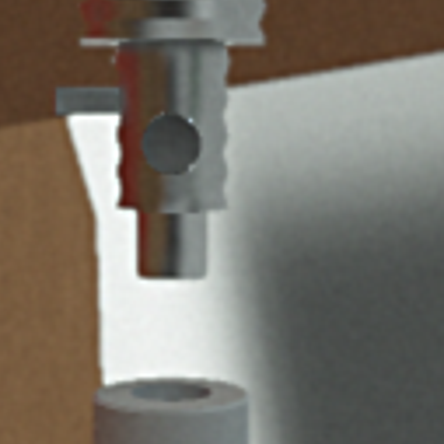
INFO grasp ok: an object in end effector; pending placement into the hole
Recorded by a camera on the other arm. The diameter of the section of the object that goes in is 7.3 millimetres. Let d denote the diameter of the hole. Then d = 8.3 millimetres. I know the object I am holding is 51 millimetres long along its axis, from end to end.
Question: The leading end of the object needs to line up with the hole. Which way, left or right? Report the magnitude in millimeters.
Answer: 0.0 mm
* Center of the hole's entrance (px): [171, 392]
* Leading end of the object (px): [171, 277]
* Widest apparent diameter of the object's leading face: 72 px
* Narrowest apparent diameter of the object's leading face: 10 px
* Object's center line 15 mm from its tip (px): [171, 127]
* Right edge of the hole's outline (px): [212, 392]
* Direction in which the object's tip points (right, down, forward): [0.00, 1.00, 0.10]
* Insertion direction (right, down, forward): [0.00, 1.00, 0.10]
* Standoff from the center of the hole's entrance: 11.7 mm
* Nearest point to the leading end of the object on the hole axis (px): [171, 277]
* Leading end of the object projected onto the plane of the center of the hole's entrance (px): [171, 392]
